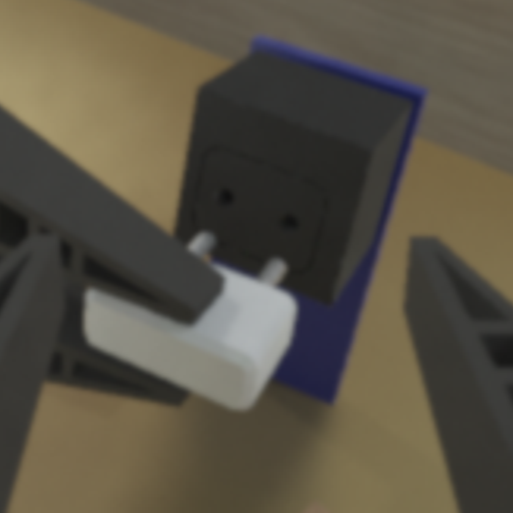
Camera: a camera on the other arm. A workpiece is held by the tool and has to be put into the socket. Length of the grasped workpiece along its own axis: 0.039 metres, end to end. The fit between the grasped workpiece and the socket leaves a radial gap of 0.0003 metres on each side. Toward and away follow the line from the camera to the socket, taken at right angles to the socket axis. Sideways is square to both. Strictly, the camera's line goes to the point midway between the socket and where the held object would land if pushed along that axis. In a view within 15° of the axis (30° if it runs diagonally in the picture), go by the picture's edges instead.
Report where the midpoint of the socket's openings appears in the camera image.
(256, 210)
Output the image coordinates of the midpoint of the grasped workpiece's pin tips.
(242, 252)
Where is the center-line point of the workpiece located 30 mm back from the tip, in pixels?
(184, 326)
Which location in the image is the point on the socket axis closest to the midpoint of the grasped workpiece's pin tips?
(224, 243)
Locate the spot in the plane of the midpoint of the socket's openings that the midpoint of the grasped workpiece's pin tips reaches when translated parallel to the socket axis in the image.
(273, 218)
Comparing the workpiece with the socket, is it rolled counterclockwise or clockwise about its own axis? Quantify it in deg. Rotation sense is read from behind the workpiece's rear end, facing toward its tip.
counterclockwise, 1°
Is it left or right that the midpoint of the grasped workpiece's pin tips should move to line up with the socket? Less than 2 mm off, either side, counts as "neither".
left
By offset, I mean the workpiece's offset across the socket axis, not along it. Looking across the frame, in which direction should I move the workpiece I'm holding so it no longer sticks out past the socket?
To the left.
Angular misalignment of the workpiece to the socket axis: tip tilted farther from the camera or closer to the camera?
closer
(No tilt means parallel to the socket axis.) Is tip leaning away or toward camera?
toward
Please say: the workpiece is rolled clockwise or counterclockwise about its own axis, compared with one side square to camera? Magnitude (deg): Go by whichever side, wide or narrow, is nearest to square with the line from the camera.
counterclockwise, 23°
